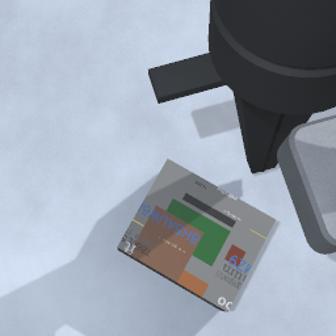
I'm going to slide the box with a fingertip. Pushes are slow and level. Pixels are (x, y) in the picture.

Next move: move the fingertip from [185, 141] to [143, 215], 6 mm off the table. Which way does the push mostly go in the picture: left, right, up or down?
down

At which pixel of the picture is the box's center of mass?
[194, 235]

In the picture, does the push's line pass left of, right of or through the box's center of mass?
Left of it

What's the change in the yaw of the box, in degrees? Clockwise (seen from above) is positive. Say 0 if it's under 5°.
-36
